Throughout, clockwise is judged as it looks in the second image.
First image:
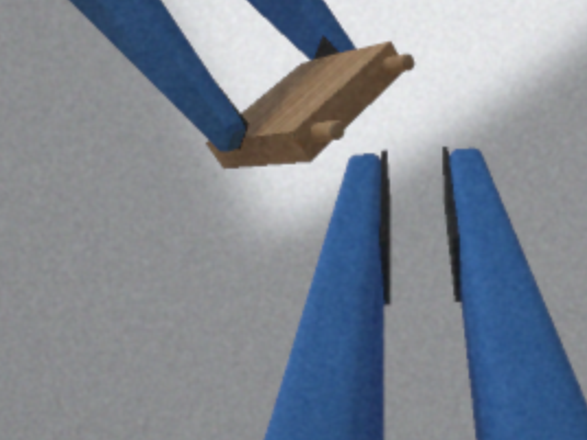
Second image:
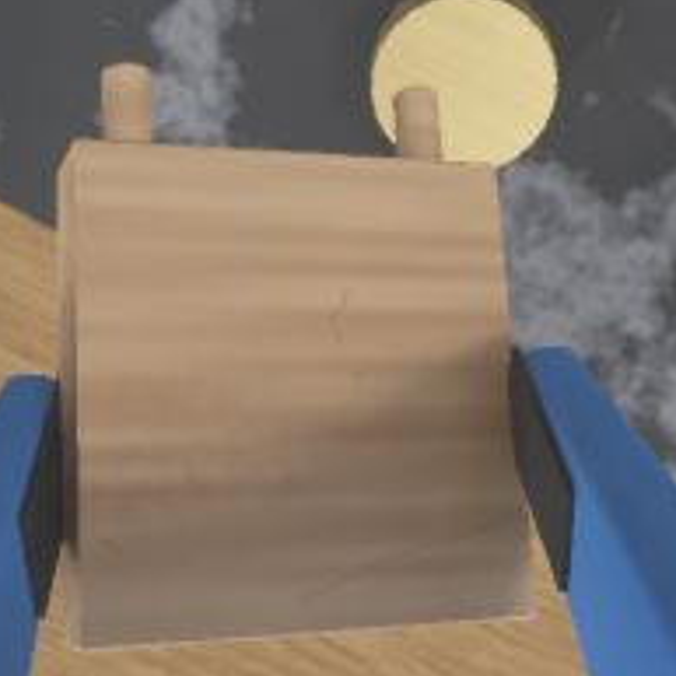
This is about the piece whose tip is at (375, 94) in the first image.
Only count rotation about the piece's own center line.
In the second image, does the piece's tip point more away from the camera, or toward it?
Away
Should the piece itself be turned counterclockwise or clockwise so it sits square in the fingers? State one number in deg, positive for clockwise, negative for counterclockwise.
-20
